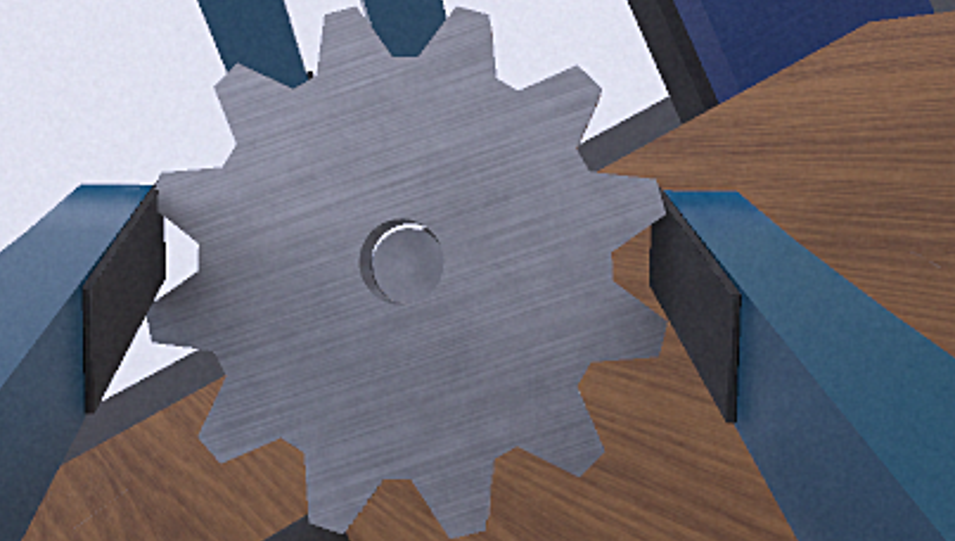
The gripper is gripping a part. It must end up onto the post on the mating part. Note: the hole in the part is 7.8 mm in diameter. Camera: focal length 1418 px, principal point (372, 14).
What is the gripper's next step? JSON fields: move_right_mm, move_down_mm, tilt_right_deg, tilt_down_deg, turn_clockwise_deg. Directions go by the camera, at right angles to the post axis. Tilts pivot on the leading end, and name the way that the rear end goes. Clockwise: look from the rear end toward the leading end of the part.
{"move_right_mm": 0.0, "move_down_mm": 0.0, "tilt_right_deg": 6, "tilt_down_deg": 0, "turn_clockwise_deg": 0}
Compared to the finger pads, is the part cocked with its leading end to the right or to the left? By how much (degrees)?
Right, 6 degrees
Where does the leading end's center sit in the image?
(410, 264)
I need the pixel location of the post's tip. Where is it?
(409, 265)
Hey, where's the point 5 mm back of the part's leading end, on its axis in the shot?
(405, 262)
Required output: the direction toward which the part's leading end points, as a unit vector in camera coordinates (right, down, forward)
[0.12, 0.20, 0.97]
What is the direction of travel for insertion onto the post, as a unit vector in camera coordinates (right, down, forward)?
[0.02, 0.19, 0.98]
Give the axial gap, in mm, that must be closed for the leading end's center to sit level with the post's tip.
Can't tell exactly from nearly end-on: about 0 to 7 mm. A side view would help.
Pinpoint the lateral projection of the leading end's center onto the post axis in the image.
(410, 264)
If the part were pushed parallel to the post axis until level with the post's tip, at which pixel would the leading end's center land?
(409, 265)
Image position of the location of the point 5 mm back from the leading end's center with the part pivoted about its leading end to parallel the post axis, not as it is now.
(411, 263)
